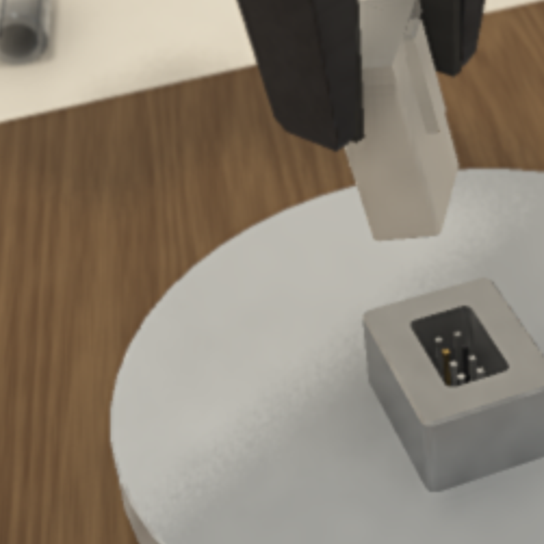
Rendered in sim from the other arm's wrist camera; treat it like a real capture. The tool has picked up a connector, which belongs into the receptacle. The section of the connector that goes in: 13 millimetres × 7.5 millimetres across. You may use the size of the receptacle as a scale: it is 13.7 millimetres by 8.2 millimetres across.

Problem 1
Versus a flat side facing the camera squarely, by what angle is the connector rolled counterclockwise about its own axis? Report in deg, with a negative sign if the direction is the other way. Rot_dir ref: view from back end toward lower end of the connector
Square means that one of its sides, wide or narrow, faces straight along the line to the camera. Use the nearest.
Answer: -19
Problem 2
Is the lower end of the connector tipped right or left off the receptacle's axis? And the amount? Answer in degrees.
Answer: Right, 10°
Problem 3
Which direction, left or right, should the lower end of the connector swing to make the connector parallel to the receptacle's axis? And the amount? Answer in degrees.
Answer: Left, 10°
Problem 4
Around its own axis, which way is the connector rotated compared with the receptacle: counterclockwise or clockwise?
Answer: Clockwise
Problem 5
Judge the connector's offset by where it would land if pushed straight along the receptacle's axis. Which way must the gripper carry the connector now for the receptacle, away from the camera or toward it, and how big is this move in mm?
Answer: Away from the camera, 9.2 mm.
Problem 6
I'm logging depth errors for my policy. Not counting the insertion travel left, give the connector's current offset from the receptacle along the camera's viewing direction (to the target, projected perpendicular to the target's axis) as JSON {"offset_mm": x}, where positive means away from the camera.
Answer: {"offset_mm": -9.2}
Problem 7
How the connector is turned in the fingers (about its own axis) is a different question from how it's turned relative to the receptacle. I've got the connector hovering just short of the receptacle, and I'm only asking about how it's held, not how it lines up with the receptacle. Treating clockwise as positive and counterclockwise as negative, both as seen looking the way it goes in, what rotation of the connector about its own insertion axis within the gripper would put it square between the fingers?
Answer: 26°
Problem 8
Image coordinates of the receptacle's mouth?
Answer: (458, 345)
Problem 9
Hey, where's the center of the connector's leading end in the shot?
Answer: (417, 203)
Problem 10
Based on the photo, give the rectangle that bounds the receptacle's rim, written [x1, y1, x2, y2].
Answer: [407, 303, 512, 389]
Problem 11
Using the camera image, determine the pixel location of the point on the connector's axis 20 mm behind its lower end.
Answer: (371, 45)
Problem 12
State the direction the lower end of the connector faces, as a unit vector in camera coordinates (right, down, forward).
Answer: [0.19, 0.84, 0.51]
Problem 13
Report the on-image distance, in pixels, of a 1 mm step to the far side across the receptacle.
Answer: 5.3
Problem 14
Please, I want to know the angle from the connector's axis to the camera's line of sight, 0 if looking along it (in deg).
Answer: 56°
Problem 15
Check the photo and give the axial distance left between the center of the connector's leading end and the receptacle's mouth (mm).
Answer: 27.7 mm
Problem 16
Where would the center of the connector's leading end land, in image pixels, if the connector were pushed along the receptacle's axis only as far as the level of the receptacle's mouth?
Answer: (430, 398)
